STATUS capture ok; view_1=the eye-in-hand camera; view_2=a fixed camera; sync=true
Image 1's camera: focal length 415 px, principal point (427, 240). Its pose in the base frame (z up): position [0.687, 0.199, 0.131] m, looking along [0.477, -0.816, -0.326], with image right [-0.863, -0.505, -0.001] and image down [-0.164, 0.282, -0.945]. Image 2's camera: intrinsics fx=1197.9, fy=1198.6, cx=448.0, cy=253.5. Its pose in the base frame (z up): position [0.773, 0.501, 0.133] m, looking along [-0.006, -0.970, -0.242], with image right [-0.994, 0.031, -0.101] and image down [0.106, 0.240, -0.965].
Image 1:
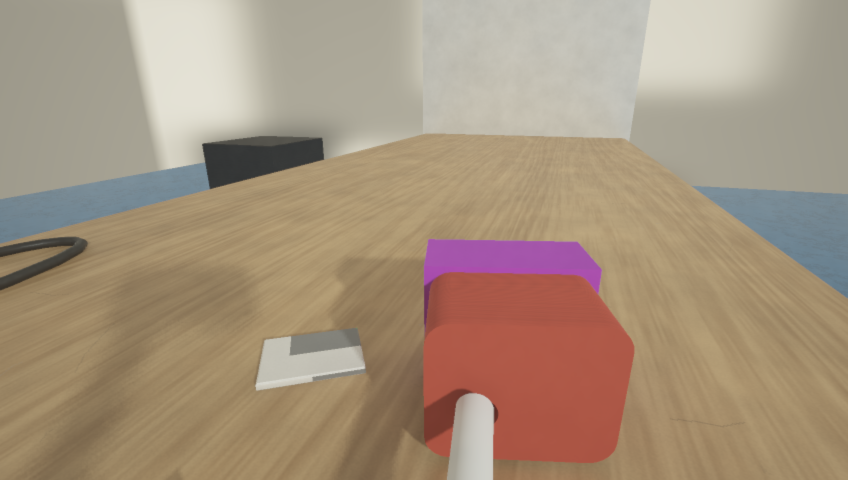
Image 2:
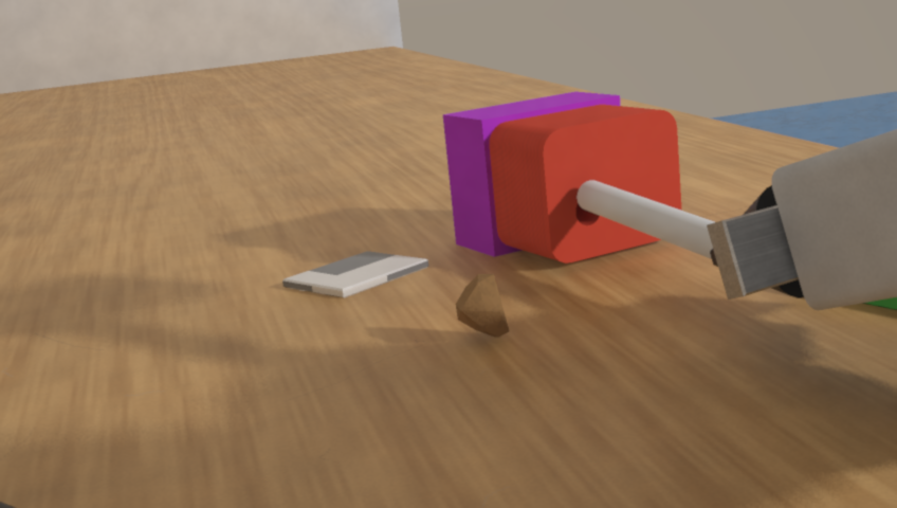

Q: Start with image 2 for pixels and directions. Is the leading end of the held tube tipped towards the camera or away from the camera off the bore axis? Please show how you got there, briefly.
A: If it were straight, the held tube would be seen about 36° from end-on
It's seen about 32° from end-on
Its rear end leans 36 - 32 = 4° towards the camera, so its leading end points away from the camera
Answer: away
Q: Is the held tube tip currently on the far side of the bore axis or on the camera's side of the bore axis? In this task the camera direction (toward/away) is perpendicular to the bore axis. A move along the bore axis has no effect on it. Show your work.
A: Image 2: leading end at (590, 195), bore at (588, 210)
Image 1: leading end at (474, 408), bore at (480, 414)
Let g be the gap along the axis, d the offset away from image 2's camera, and s the offset downward in image 2
s ≈ -5.0 mm
In image 2 it looks -0.5 mm out along the axis: 0.6 g + 0.8 d + 0.01 s = -0.5
In image 1 it looks -1.3 mm across the axis (right is positive): 0.89 d - 0.46 s = -1.3
Solving: g = 4.6 mm, d = -4.0 mm
Answer: camera's side
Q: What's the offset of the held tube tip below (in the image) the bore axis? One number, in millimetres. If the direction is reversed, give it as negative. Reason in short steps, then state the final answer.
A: Leading end at (590, 195), bore at (588, 210)
Gap along the axis ≈ 4.8 mm
Pushed straight in, it lands at (582, 193)
Its miss has a component of 15.1 px up in the image
Scale that way ≈ 3.0 px/mm
Offset = 15.1 / 3.0 = 5.0 mm
Answer: -5.0
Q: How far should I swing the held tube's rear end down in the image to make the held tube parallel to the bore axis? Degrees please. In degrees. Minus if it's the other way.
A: -4
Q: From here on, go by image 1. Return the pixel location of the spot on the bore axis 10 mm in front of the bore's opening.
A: (482, 441)
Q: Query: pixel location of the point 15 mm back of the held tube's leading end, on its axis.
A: (471, 454)
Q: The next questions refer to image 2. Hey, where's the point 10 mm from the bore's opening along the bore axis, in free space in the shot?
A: (606, 214)
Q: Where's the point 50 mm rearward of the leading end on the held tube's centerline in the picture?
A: (676, 226)
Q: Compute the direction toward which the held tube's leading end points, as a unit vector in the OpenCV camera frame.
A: [-0.40, -0.23, 0.89]
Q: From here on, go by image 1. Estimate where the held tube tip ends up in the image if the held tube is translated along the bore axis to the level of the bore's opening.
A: (473, 396)
